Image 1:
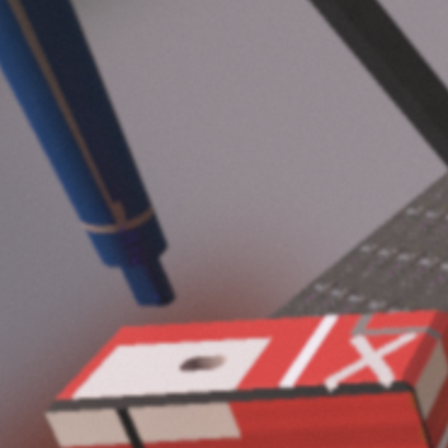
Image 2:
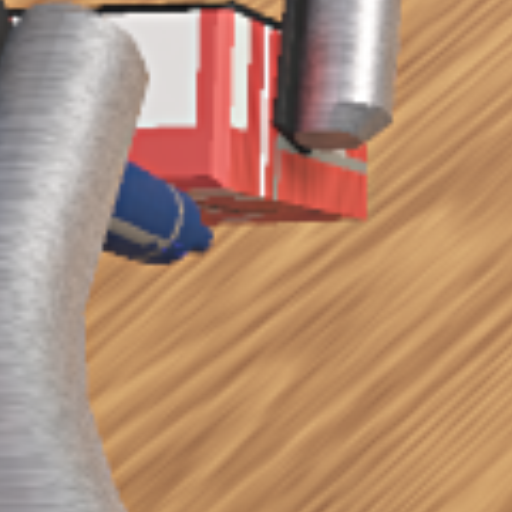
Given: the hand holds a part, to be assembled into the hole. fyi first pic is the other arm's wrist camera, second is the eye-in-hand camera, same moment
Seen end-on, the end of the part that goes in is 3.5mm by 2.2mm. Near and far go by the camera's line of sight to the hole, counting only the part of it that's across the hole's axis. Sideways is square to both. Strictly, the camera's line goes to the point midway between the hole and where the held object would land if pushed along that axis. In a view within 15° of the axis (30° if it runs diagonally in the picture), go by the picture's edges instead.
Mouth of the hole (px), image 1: [203, 363]
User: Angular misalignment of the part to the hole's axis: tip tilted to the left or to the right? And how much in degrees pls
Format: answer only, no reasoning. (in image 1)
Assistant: Right, 2 degrees
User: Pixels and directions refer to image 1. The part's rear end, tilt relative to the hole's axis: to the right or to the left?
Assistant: Left
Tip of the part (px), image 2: [189, 239]
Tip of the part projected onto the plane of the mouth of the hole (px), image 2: [190, 239]
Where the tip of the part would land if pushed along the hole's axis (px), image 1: [158, 303]
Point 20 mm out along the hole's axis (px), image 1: [122, 157]
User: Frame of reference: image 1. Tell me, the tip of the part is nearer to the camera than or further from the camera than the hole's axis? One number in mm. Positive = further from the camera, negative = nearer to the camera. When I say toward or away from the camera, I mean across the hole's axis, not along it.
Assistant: 15.4
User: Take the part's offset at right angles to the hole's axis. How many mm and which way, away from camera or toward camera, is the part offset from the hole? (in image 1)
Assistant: 15.4 mm away from the camera.
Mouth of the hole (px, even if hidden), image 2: [70, 76]
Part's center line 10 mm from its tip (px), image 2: [137, 216]
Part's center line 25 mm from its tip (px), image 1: [48, 62]
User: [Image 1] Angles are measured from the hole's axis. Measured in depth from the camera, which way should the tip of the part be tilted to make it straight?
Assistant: Toward the camera
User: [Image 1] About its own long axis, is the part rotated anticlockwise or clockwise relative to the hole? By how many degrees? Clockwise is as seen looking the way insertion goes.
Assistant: Clockwise, 6 degrees
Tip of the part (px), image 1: [157, 300]
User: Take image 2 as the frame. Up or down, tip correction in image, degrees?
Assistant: Up 6°
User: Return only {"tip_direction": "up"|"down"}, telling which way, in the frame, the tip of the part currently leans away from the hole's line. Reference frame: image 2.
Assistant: {"tip_direction": "down"}
